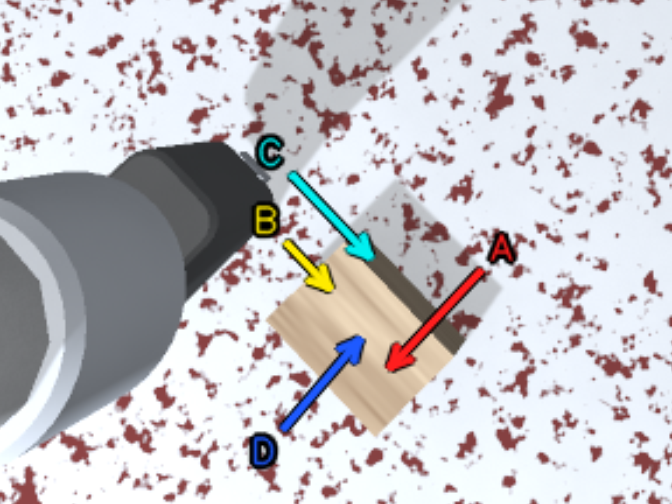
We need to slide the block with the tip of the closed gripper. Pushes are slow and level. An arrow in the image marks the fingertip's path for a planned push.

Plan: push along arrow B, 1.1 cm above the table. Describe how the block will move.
It slides along with almost no turn.
